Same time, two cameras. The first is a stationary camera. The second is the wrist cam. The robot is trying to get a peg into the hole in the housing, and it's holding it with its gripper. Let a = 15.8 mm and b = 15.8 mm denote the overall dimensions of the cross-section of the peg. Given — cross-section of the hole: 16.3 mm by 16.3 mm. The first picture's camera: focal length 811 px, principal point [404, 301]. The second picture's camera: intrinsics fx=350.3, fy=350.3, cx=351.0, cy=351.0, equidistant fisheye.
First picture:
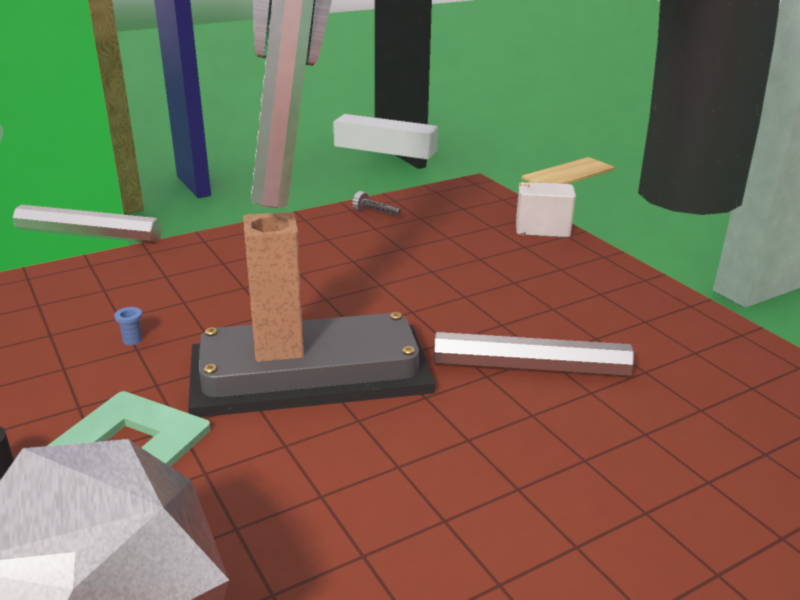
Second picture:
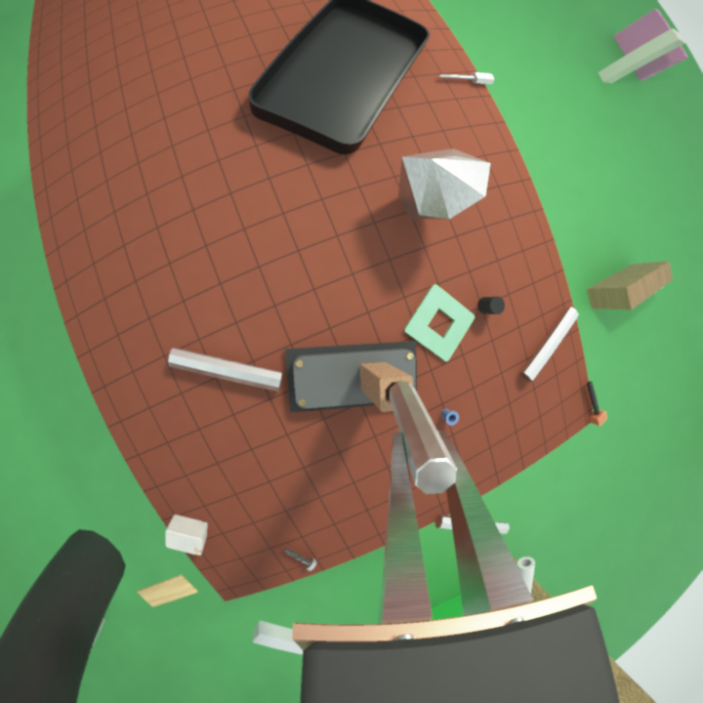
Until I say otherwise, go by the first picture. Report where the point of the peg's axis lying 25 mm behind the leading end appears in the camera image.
[275, 145]

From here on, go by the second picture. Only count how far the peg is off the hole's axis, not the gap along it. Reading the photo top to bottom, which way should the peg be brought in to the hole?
Toward the bottom

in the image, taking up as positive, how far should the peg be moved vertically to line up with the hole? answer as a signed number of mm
-3 mm

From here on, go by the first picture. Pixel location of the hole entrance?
[270, 223]

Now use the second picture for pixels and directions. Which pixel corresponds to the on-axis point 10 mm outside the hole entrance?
[401, 397]

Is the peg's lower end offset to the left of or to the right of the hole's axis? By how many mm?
0 mm

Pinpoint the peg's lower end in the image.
[401, 393]

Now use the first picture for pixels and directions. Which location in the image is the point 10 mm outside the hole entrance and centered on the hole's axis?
[268, 202]

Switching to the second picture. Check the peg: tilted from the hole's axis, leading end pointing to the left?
No

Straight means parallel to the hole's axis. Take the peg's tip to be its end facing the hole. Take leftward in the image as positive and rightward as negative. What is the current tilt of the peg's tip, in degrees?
-10°

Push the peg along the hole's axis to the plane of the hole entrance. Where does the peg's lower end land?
[396, 389]

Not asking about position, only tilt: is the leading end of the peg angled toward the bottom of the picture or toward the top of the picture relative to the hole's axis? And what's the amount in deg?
6 degrees up

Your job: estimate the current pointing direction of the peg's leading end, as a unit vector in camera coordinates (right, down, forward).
[0.00, -0.21, 0.98]

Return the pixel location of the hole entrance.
[396, 394]

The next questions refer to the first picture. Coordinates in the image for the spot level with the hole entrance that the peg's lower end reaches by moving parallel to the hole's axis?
[270, 226]

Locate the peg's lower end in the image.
[269, 202]

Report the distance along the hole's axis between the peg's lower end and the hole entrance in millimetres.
12 mm

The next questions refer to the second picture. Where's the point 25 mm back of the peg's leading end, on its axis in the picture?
[407, 407]

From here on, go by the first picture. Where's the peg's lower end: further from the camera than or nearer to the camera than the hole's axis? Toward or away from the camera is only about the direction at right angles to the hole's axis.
Nearer

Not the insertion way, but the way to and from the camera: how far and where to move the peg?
3 mm farther from the camera
